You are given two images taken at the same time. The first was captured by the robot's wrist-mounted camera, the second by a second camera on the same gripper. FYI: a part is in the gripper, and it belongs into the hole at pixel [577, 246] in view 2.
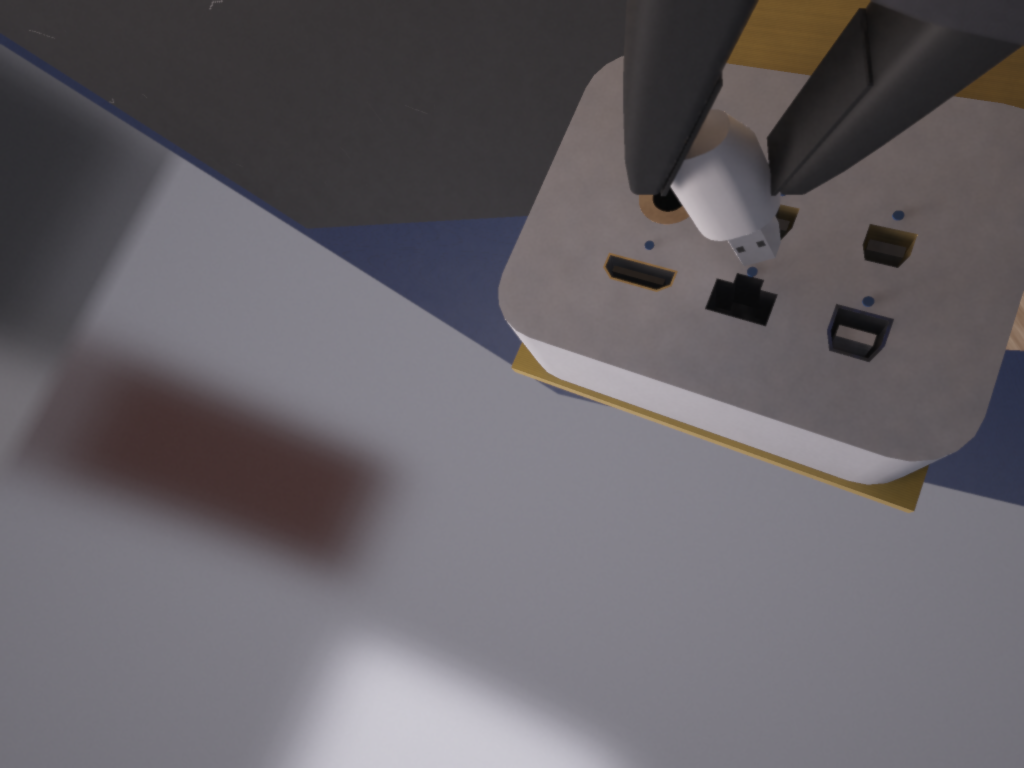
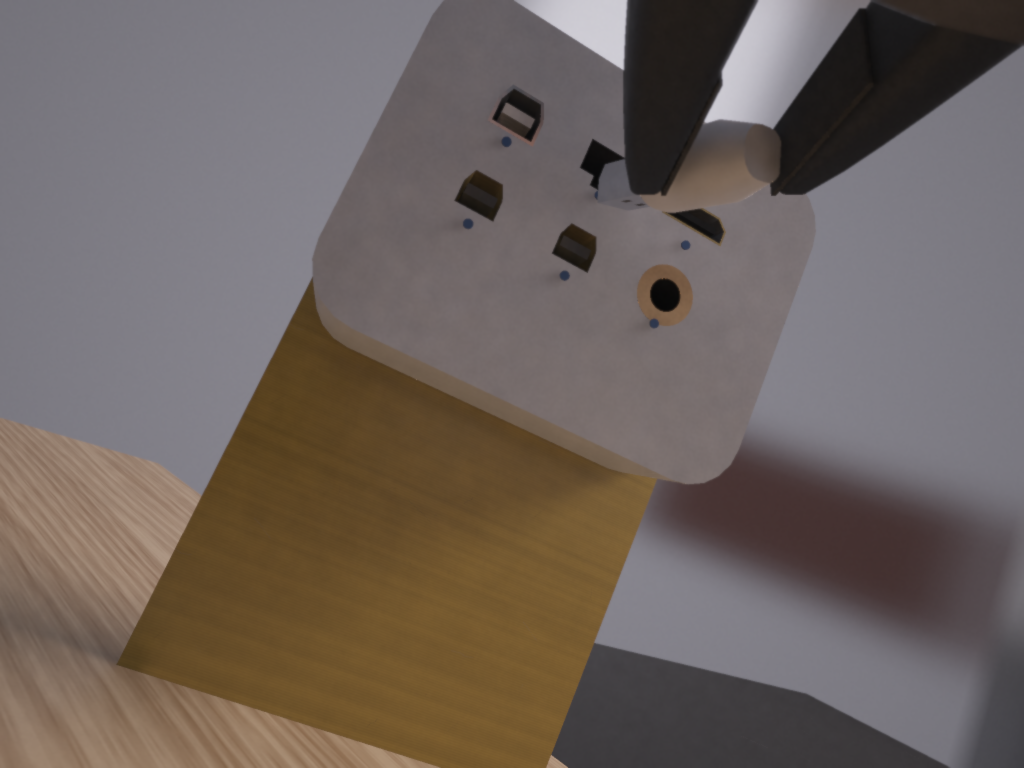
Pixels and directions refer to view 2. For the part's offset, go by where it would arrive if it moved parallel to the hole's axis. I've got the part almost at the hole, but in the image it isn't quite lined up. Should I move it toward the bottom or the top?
bottom

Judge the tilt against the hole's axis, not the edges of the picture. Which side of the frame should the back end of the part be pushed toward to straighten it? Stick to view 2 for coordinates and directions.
Left

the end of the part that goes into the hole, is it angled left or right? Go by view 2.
left

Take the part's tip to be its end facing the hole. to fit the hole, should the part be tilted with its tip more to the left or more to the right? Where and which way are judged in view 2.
right

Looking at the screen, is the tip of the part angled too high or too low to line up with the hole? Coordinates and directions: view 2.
Too high

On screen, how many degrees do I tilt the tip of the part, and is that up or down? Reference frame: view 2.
8°, down

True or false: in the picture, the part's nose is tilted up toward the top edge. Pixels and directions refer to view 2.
True

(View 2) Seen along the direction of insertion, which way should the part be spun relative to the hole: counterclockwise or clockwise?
It should be spun clockwise.

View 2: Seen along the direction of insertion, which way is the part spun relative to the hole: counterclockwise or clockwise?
It's spun counterclockwise.

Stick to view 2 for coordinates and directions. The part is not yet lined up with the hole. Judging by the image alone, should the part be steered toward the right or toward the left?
Toward the left
